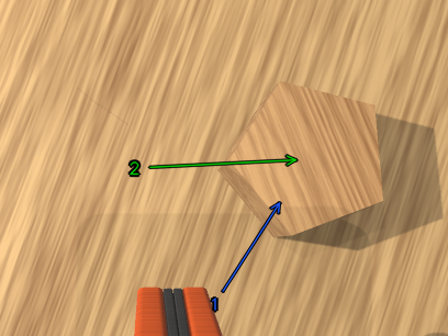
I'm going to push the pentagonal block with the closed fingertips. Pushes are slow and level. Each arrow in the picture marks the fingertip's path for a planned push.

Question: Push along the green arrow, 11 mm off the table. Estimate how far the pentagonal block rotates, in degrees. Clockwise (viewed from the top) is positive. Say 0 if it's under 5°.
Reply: 0
